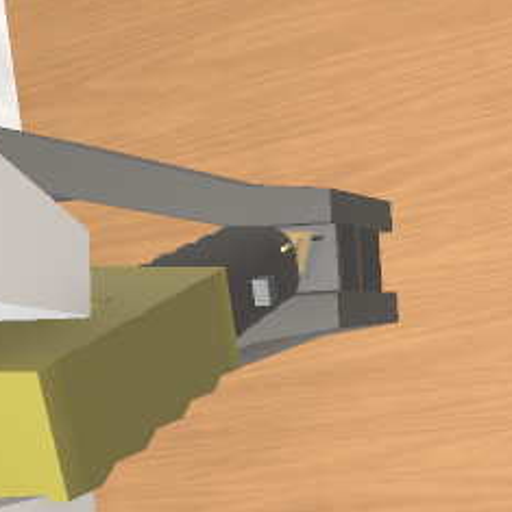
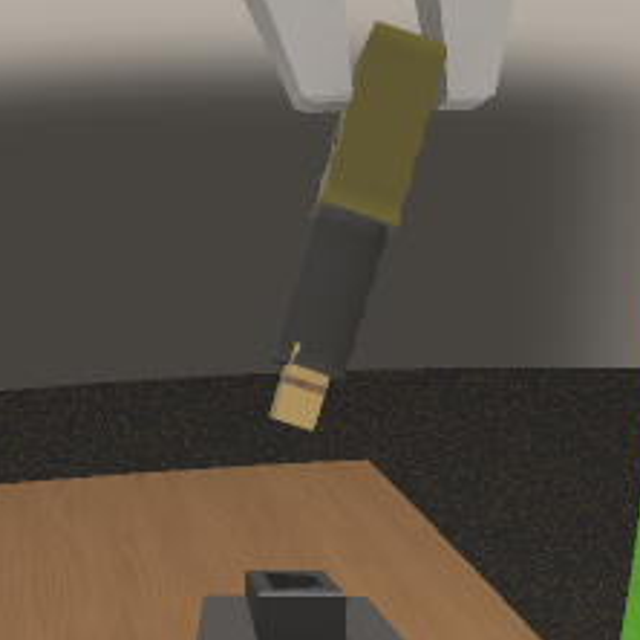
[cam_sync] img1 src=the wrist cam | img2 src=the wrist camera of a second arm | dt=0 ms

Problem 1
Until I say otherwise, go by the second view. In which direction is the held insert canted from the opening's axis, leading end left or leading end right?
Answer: left

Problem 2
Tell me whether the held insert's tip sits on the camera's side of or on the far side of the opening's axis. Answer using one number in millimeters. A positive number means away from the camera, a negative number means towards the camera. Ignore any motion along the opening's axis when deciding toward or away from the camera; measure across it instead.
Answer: 7.5

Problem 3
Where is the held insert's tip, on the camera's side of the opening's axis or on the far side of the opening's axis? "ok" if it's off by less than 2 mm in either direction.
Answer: far side

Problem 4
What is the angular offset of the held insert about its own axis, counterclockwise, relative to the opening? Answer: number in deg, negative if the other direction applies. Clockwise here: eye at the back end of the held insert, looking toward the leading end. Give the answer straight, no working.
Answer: -3.5

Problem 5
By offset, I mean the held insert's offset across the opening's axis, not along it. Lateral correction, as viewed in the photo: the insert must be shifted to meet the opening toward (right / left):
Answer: Right

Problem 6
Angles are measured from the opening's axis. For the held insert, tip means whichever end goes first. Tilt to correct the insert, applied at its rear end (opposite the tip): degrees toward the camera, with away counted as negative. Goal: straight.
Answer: 2.8°
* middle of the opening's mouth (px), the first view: [288, 259]
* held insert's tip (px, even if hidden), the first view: [277, 251]
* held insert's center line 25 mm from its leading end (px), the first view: [190, 302]
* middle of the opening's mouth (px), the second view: [293, 580]
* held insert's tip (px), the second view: [291, 424]
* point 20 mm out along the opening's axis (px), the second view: [297, 435]
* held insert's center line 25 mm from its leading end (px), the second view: [341, 258]
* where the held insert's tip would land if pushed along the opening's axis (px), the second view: [287, 571]
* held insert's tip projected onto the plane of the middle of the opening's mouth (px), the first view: [332, 257]
